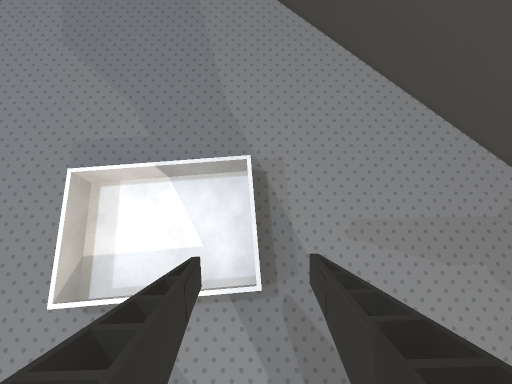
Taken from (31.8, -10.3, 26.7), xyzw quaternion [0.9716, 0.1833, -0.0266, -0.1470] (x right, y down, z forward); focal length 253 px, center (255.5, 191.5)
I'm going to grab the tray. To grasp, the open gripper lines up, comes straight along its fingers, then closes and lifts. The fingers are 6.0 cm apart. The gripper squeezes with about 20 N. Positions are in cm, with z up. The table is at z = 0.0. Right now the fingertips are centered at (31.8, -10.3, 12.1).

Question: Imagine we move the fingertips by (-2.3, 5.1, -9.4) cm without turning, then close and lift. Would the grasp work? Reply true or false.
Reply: true

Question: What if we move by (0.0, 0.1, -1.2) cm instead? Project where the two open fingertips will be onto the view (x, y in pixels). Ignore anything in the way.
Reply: (205, 269) and (306, 266)

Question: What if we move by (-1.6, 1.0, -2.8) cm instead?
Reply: (193, 247) and (282, 245)

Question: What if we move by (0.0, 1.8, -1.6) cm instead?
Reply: (218, 243) and (312, 241)

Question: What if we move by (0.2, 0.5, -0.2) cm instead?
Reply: (208, 263) and (314, 260)

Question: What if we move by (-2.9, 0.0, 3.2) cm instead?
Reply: (126, 246) and (261, 243)

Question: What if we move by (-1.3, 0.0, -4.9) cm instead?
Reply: (198, 264) and (279, 262)

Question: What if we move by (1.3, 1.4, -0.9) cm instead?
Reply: (233, 257) and (333, 254)

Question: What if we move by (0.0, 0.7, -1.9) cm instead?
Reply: (211, 260) and (306, 257)
